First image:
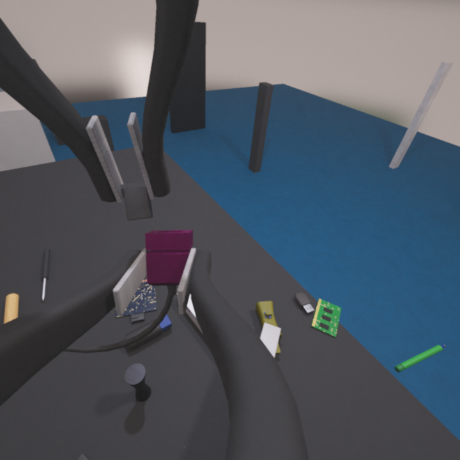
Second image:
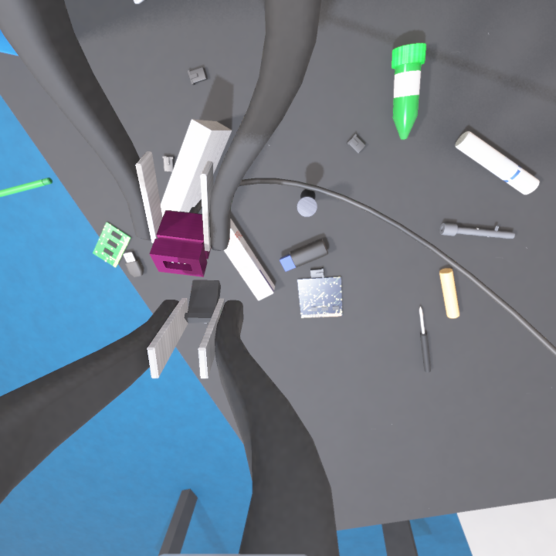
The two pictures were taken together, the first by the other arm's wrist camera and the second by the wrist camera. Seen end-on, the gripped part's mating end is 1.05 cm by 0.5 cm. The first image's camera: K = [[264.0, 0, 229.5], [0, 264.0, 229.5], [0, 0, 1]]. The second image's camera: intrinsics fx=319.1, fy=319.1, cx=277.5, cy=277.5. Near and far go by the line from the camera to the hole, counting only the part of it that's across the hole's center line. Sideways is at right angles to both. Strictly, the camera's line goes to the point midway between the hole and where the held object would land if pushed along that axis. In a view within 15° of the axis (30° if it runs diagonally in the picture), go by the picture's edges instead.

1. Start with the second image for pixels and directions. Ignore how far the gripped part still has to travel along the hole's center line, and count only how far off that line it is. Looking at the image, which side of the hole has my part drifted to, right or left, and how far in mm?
Right, 12.6 mm
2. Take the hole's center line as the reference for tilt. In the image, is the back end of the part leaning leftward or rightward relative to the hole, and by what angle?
Rightward, 5.5°
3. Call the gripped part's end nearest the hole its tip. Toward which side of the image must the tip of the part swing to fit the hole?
Right
